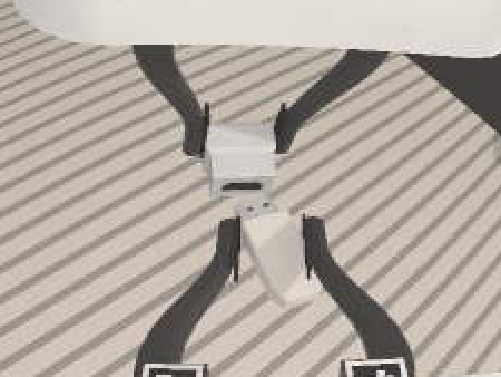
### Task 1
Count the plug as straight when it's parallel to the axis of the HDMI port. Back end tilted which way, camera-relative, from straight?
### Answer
Toward the camera.
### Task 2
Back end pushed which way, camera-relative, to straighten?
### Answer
Away from the camera.
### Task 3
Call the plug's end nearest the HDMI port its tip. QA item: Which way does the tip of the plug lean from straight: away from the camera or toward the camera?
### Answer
The tip leans 4° away from the camera.
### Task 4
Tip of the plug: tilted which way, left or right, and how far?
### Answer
16° to the left
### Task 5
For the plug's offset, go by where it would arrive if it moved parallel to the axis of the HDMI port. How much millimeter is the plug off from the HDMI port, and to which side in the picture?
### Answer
2.7 mm to the right
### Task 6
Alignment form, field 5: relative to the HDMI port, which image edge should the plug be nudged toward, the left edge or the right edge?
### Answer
Left edge
